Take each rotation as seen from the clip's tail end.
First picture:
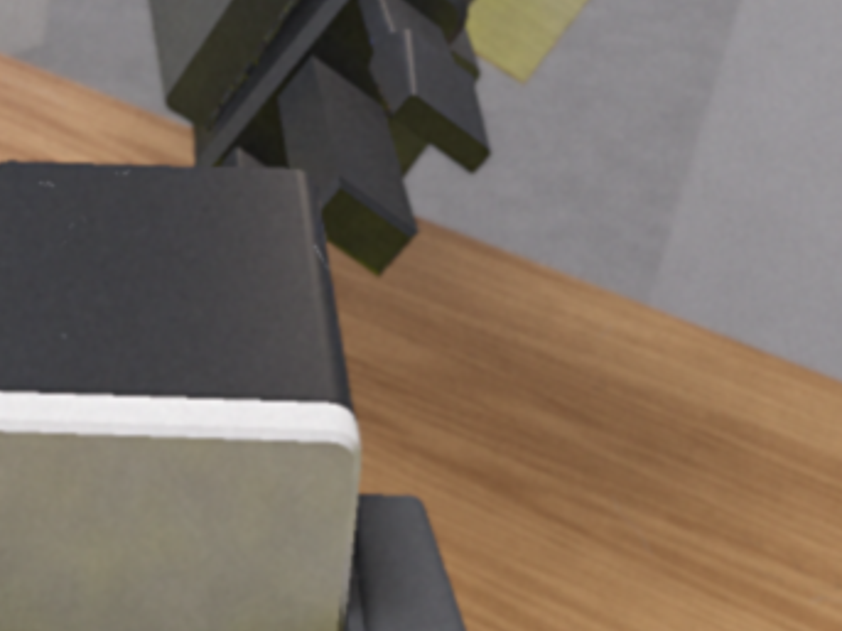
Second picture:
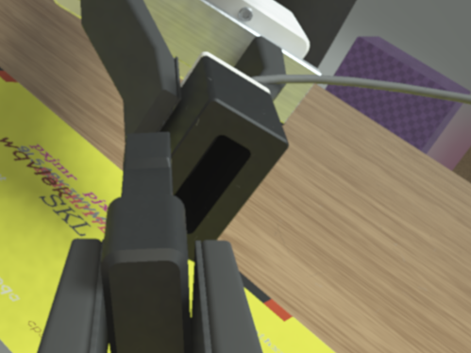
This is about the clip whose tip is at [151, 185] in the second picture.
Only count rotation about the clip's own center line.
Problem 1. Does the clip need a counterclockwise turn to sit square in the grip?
No

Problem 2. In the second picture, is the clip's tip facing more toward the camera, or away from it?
Away

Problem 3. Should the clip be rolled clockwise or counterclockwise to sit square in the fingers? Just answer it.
Clockwise

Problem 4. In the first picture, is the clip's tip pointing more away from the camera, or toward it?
Toward
